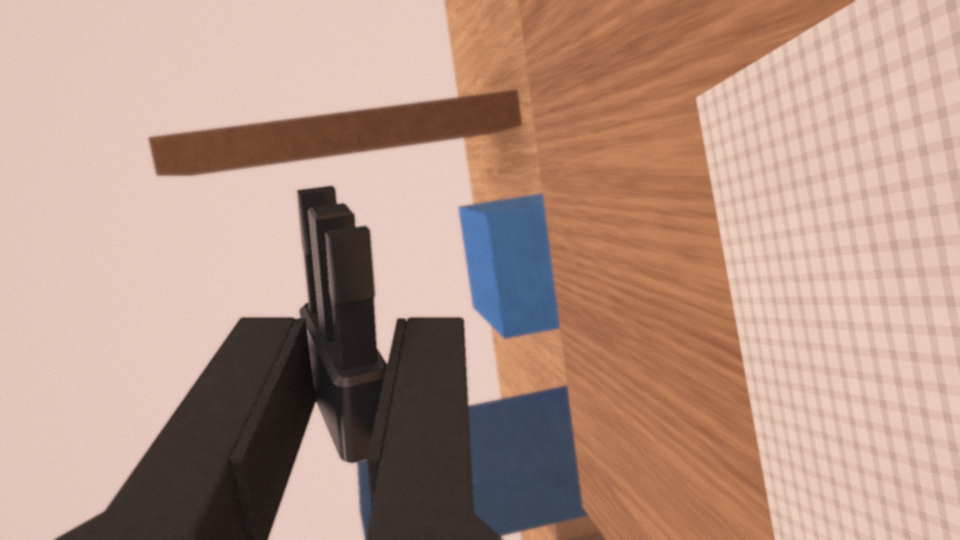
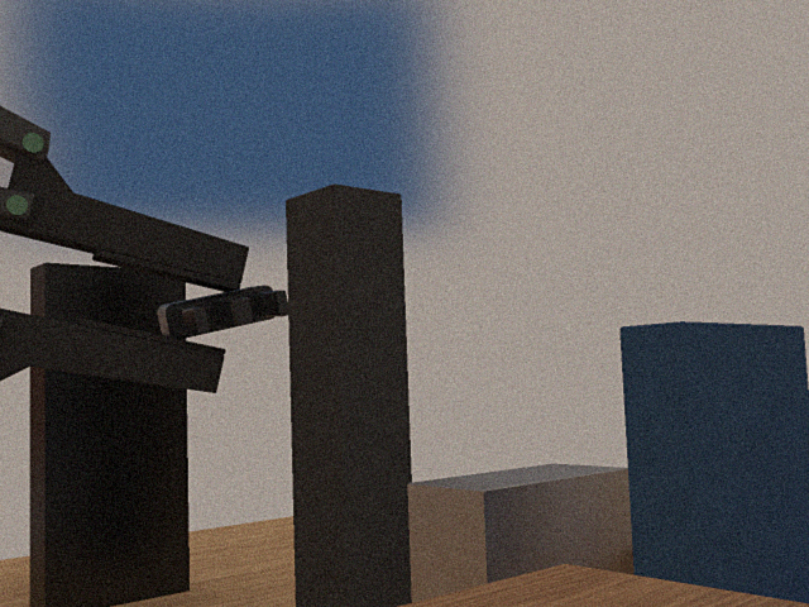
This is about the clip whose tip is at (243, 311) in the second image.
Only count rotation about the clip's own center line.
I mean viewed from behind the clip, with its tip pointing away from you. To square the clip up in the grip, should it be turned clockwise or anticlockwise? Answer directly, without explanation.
anticlockwise
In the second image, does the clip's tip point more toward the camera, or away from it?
toward
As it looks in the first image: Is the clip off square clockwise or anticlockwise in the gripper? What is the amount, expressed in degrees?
25° anticlockwise
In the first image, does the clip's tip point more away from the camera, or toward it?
toward
